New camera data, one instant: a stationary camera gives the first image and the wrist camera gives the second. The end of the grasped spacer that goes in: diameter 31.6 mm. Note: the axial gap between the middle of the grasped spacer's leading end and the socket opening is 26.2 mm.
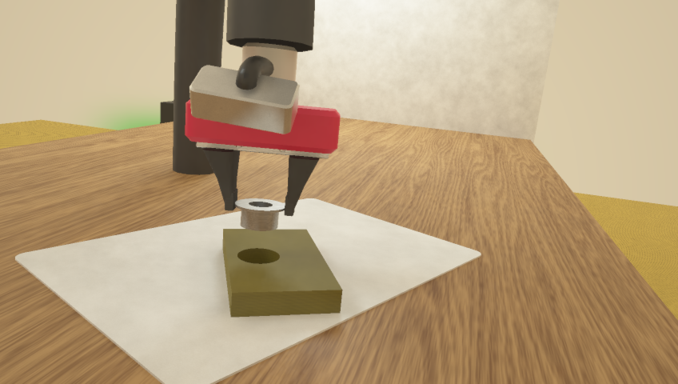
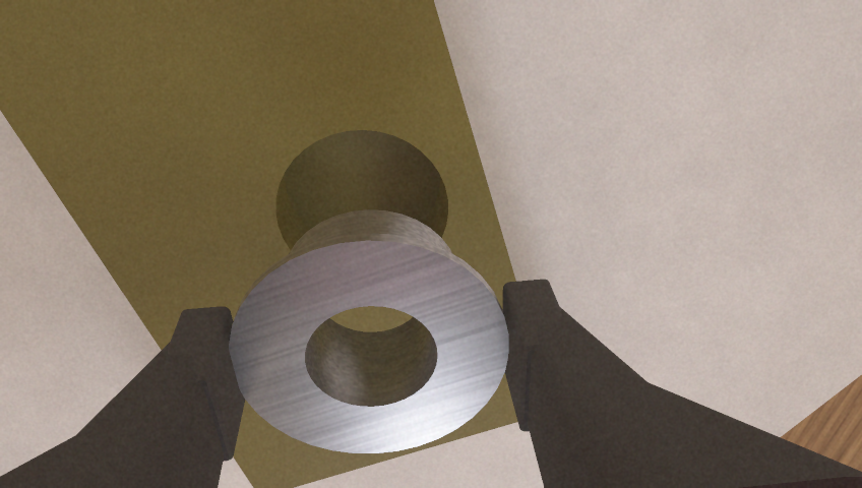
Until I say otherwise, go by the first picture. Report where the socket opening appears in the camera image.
(258, 255)
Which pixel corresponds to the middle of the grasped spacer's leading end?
(259, 225)
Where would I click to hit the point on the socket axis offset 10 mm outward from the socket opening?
(259, 244)
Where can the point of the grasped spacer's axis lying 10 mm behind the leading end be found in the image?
(260, 214)
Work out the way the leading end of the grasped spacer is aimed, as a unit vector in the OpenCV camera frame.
[-0.10, 0.98, 0.19]
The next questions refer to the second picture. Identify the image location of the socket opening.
(363, 212)
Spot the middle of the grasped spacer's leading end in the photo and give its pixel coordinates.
(371, 287)
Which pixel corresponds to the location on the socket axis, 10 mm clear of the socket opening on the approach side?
(363, 234)
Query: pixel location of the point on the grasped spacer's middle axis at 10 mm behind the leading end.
(371, 323)
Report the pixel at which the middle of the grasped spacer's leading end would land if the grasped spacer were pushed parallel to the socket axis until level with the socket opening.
(370, 220)
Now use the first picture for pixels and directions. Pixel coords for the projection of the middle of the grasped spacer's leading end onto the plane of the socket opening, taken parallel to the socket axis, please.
(257, 254)
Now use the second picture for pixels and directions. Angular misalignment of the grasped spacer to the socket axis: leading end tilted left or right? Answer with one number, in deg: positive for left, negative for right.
-0.4
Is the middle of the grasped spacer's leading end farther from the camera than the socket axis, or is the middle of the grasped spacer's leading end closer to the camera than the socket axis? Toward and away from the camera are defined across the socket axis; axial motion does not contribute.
farther
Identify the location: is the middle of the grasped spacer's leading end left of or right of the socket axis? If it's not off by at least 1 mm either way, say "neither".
right
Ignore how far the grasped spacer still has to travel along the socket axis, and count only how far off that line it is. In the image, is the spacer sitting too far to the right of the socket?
Yes
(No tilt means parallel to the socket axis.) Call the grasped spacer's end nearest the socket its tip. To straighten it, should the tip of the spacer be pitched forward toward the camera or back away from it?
The tip should be pitched back away from the camera.
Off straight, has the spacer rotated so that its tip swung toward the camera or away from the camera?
Toward the camera
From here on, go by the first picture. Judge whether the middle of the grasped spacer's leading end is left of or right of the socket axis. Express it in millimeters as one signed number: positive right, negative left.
-1.1
